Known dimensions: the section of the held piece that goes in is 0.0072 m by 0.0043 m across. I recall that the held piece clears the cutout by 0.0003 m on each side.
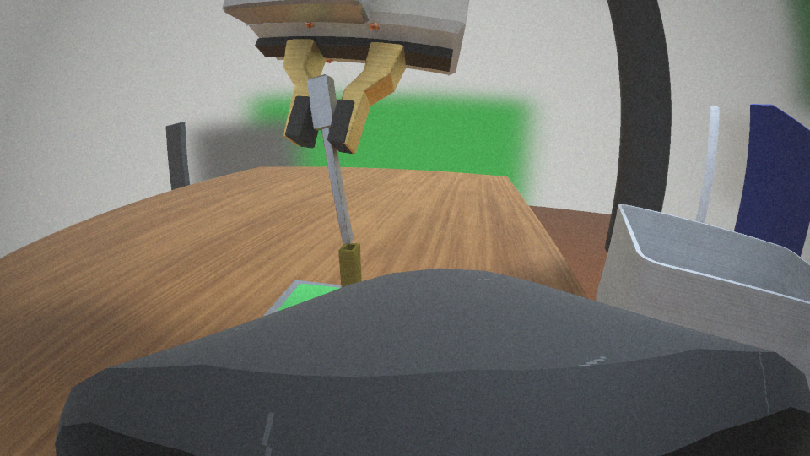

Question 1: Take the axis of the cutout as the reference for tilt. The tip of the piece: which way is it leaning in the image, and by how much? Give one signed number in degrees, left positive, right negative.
-9°
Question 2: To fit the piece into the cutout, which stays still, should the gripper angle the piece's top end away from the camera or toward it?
Angle the top end 3 degrees toward the camera.
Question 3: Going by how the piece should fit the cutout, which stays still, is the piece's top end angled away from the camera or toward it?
The top end is angled 3 degrees away from the camera.
